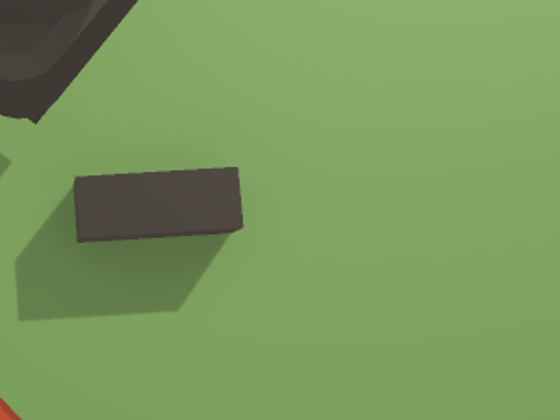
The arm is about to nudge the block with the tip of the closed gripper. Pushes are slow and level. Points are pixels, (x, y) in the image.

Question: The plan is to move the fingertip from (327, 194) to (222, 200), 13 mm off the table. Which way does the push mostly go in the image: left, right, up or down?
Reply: left

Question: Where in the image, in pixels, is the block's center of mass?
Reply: (155, 205)

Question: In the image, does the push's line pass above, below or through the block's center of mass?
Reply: Through it

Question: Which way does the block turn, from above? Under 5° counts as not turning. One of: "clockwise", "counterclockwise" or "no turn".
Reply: no turn
